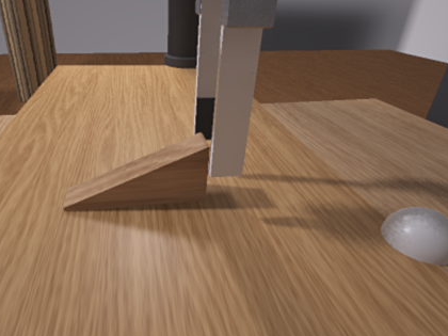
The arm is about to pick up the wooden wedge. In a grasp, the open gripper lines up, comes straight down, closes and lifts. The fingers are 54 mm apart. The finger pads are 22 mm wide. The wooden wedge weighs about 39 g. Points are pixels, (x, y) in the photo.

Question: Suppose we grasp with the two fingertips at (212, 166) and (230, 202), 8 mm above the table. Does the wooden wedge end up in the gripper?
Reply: No.
